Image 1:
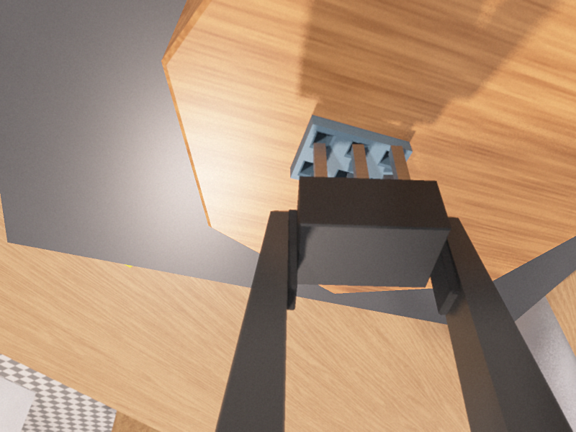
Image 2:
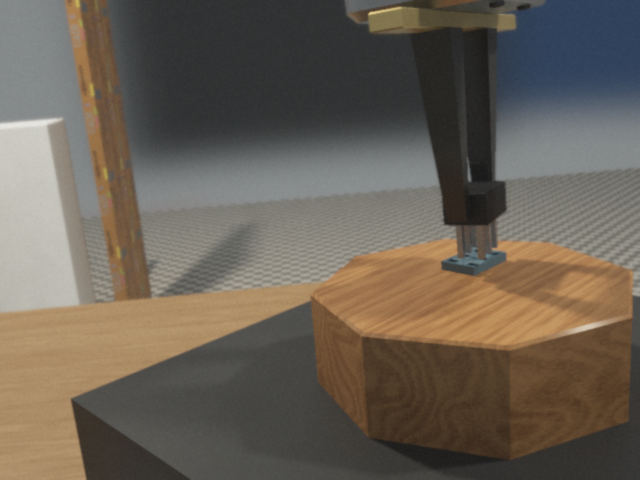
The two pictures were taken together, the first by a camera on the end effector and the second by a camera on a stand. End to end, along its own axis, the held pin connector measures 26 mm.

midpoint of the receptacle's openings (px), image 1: (350, 165)
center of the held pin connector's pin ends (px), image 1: (354, 163)
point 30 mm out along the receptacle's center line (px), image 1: (367, 270)
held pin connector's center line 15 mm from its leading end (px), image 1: (361, 213)
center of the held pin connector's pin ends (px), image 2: (478, 252)
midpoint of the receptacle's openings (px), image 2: (474, 256)
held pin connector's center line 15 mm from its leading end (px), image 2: (475, 215)
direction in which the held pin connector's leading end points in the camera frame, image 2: [0.11, 0.97, 0.23]
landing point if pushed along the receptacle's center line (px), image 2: (478, 257)
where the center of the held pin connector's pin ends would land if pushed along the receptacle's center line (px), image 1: (353, 158)

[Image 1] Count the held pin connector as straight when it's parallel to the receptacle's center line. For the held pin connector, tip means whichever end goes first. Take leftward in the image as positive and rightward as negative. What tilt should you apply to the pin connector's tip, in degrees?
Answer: 2°

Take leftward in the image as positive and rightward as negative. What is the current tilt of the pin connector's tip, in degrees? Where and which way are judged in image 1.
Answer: -2°

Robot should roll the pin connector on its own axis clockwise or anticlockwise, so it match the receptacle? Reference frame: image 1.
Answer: clockwise

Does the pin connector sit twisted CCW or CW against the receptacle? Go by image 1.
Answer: It sits twisted 16° CCW.

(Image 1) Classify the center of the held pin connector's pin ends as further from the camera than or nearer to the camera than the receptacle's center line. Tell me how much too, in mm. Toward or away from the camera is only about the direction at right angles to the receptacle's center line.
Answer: 1.7 mm nearer

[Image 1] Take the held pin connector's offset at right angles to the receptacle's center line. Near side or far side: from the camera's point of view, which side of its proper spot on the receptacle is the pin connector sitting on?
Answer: Near side

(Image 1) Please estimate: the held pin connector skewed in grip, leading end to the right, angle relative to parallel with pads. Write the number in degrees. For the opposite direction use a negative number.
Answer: 0

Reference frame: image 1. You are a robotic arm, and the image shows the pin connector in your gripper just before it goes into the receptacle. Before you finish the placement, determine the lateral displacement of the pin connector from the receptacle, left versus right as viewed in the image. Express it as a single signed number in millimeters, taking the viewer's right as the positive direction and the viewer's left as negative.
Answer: +1.0 mm

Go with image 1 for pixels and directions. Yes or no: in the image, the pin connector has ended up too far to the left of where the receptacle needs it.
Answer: No

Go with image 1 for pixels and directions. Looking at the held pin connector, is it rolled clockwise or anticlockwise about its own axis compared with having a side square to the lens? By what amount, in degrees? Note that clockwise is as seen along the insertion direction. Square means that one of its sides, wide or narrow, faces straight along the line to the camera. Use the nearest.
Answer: 14° clockwise

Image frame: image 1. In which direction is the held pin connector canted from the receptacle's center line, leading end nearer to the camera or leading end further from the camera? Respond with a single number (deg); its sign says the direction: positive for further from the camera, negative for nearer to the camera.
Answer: -2

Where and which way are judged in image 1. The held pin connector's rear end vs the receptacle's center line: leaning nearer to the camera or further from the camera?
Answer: further

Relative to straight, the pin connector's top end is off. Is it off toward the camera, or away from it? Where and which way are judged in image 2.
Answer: away

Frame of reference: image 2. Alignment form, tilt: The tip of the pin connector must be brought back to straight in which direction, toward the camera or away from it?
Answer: The tip must be brought back 2° away from the camera.

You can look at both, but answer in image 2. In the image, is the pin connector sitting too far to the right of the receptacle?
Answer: Yes

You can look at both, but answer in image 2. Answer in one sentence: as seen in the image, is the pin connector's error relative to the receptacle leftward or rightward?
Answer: Its error is rightward.
